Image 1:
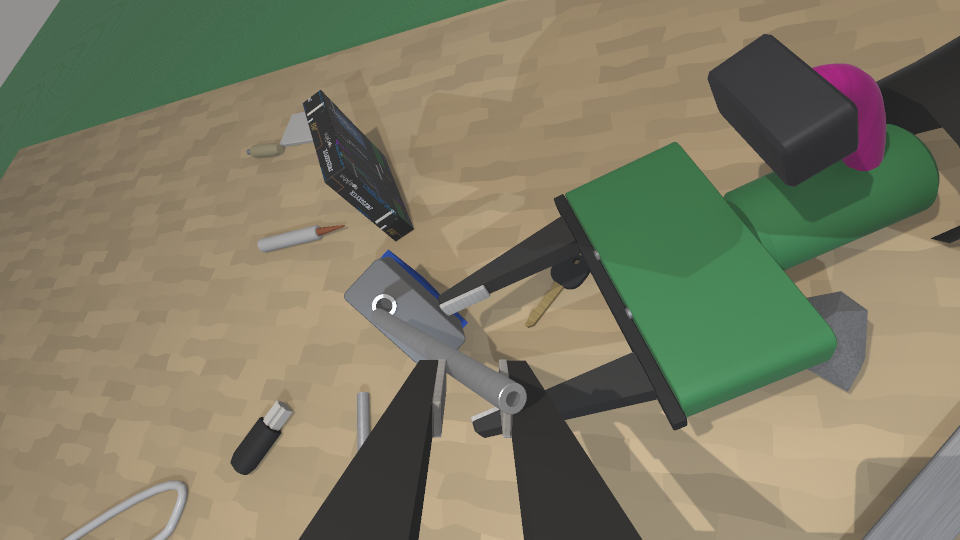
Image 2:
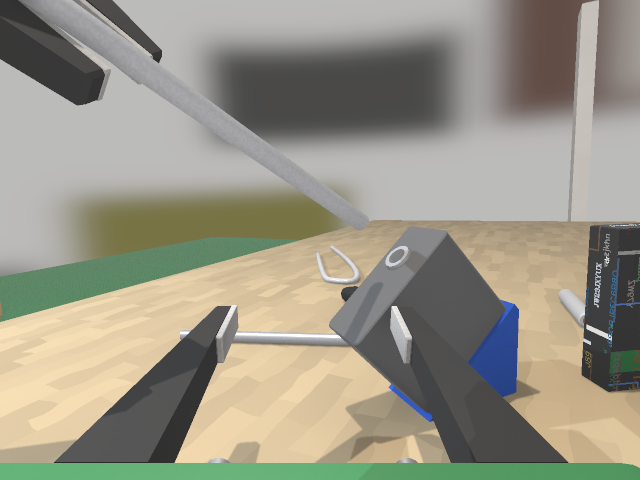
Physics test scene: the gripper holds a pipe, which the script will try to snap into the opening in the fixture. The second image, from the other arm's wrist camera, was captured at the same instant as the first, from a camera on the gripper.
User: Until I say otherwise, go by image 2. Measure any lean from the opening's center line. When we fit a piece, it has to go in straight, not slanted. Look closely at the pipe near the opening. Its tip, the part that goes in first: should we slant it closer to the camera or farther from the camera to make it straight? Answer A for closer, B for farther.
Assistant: A
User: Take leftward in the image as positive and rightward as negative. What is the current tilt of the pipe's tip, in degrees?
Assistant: -10°
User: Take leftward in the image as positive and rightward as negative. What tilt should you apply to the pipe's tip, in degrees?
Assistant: 10°
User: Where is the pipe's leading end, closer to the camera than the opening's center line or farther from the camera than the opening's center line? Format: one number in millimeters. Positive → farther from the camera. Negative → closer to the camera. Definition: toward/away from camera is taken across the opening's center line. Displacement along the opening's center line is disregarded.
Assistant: +1.1
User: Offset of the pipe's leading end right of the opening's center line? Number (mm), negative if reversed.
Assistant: -1.7
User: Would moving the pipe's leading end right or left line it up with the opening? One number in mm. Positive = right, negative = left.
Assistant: +1.7
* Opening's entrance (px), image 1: (384, 306)
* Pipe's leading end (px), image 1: (378, 316)
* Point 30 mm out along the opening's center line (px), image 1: (377, 314)
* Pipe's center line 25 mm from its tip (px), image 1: (392, 325)
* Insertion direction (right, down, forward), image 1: [-0.08, -0.05, 1.00]
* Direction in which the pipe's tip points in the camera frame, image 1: [-0.41, -0.06, 0.91]
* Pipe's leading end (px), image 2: (362, 222)
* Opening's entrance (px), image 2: (396, 255)
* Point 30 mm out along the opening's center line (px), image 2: (355, 208)
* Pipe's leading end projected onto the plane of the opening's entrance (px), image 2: (392, 257)
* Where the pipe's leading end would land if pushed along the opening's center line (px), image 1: (383, 310)
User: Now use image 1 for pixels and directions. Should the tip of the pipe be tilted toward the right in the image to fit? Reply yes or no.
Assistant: yes
